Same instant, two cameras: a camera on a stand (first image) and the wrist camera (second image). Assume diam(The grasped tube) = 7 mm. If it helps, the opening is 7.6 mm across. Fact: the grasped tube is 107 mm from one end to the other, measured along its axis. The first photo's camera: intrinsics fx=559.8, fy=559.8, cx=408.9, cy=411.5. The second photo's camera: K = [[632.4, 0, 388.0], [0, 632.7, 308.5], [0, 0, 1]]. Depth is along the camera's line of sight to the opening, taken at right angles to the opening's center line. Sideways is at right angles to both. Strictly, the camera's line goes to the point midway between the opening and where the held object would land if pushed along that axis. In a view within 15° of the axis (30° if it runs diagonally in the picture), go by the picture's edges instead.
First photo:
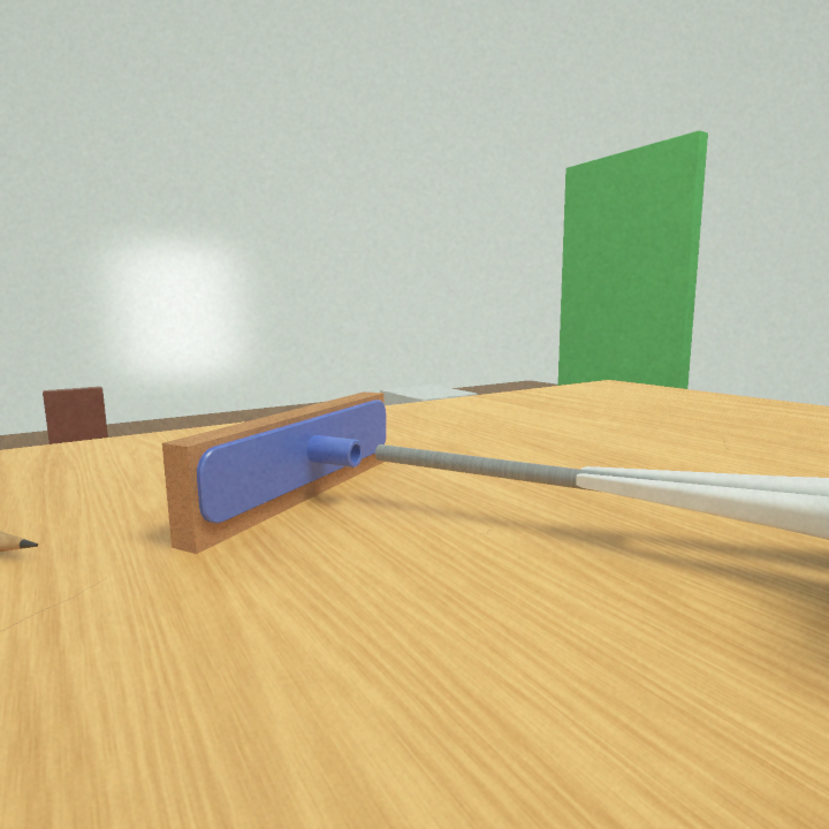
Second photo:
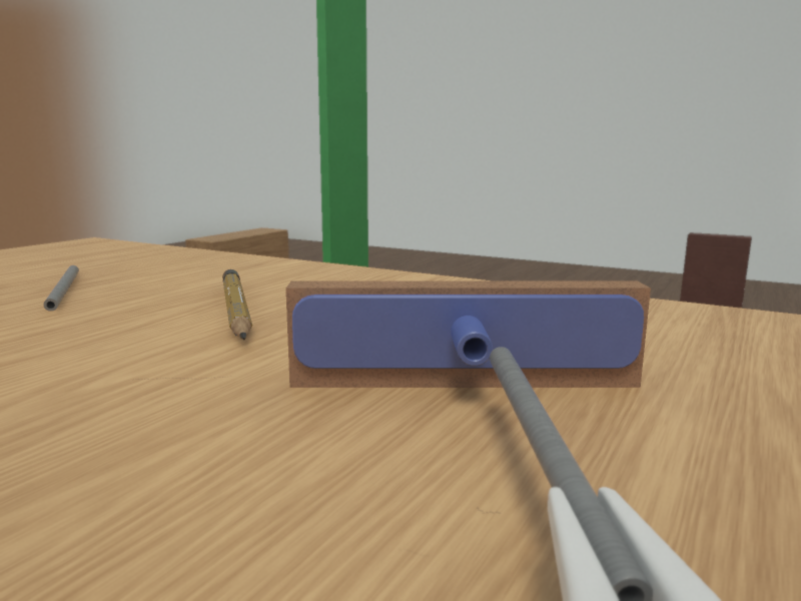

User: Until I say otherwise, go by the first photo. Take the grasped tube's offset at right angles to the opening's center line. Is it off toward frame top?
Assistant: Yes
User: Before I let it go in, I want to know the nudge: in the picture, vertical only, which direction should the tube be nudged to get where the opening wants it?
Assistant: Down
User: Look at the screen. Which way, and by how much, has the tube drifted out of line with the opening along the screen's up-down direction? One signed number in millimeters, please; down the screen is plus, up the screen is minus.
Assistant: -1.7 mm
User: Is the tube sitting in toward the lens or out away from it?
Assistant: out
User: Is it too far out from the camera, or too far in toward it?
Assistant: Too far out from the camera, 6.9 mm.
